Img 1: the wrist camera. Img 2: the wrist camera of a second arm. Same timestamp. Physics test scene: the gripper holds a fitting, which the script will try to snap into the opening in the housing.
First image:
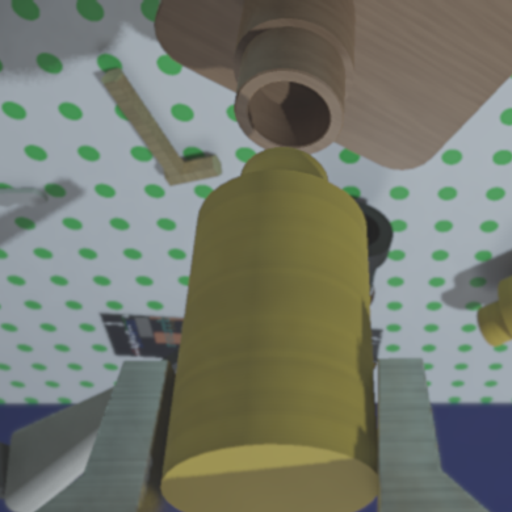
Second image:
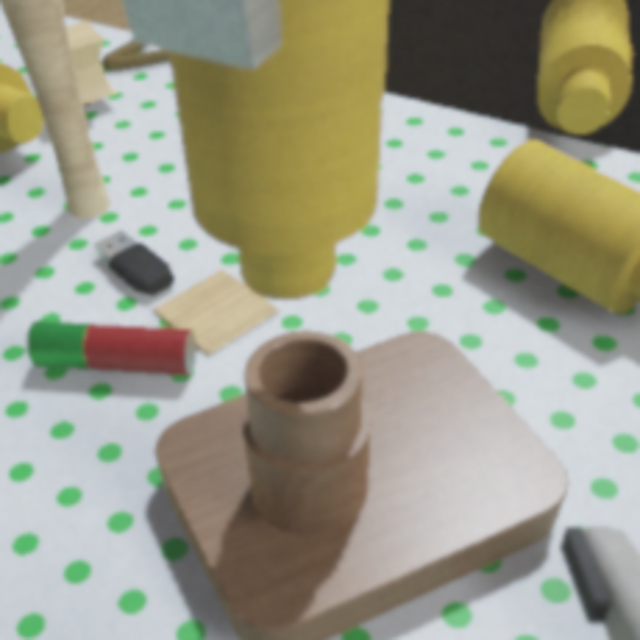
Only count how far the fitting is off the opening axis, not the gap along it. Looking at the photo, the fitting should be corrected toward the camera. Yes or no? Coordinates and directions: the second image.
Yes

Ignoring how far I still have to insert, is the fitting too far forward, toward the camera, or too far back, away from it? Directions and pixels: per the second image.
It's too far back.

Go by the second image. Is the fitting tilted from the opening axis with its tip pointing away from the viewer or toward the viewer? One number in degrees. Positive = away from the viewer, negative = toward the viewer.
-3

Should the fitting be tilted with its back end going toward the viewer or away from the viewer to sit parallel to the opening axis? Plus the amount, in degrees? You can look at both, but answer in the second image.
toward, 3°

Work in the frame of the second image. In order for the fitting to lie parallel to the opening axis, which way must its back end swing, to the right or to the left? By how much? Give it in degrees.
left, 1°

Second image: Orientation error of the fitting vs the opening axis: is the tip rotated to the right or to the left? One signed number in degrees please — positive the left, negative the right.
1
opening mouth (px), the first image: (289, 116)
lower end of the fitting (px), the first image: (284, 179)
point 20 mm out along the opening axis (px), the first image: (282, 177)
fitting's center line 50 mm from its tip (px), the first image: (277, 385)
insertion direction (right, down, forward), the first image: [-0.02, -0.82, 0.57]
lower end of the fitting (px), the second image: (288, 272)
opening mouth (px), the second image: (302, 369)
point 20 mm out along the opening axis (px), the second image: (298, 294)
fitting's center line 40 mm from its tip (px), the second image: (277, 50)
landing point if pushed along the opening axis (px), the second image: (294, 362)
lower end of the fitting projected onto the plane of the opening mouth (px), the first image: (292, 106)

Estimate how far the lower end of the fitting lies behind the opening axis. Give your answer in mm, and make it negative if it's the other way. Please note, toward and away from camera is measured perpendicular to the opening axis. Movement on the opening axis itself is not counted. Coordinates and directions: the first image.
-3

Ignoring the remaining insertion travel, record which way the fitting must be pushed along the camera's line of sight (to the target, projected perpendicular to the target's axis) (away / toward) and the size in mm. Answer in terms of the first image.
Away, 3 mm
